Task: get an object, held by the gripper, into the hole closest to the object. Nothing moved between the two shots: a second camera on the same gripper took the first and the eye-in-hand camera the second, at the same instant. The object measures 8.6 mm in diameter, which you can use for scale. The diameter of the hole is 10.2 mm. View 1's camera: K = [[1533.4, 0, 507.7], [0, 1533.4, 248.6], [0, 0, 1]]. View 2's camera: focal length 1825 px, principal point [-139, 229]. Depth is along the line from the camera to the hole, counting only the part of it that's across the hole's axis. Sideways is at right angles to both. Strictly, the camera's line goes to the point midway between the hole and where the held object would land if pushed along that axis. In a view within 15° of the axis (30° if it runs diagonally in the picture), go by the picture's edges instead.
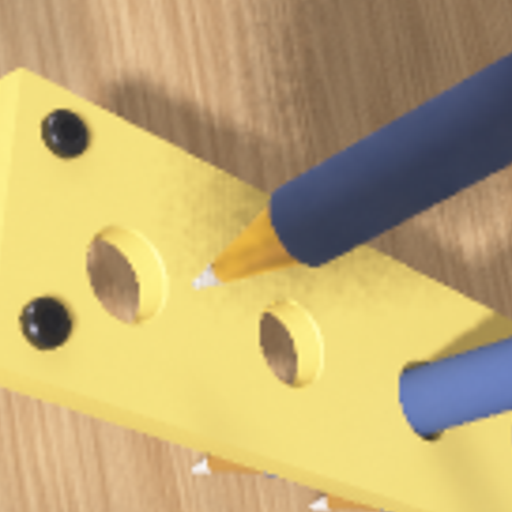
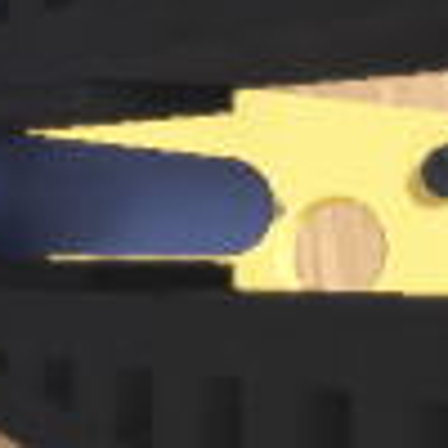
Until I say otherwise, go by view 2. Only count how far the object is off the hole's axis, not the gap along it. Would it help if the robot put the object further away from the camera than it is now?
No
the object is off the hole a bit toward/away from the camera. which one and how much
away, 3.0 mm
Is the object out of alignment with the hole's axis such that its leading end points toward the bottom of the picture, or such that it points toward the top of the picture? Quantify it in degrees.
up, 6°
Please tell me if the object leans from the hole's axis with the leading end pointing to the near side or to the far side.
far side
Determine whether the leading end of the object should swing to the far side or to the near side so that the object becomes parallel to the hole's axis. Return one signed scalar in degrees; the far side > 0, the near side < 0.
-3
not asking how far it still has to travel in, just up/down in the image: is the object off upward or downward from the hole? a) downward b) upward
b
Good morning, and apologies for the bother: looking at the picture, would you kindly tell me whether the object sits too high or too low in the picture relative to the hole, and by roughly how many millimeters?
Too high, by 2.0 mm
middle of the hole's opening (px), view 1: [128, 274]
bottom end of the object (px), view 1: [195, 285]
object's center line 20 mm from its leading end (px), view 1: [341, 203]
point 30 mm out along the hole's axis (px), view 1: [350, 184]
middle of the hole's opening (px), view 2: [330, 250]
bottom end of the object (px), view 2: [284, 209]
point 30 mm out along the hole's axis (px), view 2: [213, 207]
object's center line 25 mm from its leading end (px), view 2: [180, 204]
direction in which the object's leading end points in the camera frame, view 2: [0.53, 0.01, 0.85]
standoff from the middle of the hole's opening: 0.0073 m
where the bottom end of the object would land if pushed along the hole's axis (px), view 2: [309, 220]
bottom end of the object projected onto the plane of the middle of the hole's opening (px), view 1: [145, 304]
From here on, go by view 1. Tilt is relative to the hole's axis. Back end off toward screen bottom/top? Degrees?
Toward screen top, 6°
